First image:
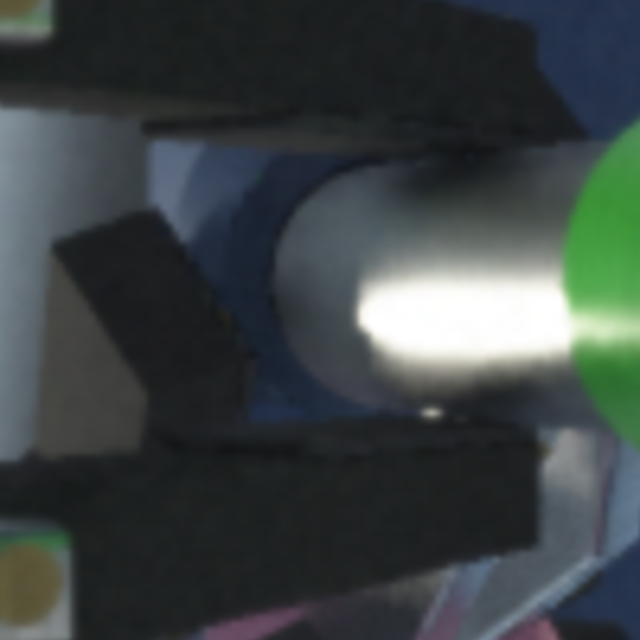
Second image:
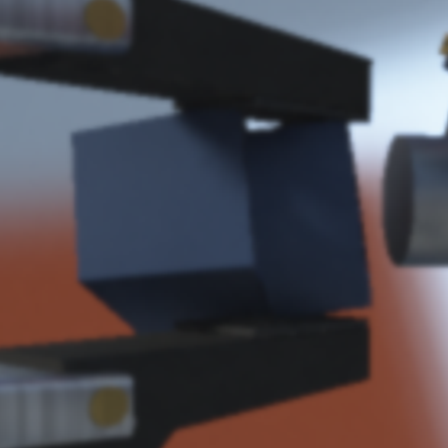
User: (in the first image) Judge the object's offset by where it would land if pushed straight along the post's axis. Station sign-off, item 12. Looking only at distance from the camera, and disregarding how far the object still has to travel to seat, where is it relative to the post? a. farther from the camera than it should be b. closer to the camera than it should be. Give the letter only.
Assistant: a
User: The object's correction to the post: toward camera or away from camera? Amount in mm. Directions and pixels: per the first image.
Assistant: Toward camera, 1.9 mm.
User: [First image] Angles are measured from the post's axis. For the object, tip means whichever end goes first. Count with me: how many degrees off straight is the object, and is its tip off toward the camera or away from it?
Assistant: 3 degrees, toward the camera.
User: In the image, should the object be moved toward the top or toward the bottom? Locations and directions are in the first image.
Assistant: Bottom
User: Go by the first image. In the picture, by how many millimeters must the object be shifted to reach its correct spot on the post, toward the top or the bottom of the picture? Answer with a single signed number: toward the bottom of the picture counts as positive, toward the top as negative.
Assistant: +1.3 mm
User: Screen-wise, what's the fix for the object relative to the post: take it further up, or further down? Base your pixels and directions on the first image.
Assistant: Take it further down on the screen.
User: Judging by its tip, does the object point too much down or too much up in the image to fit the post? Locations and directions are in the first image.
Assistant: down
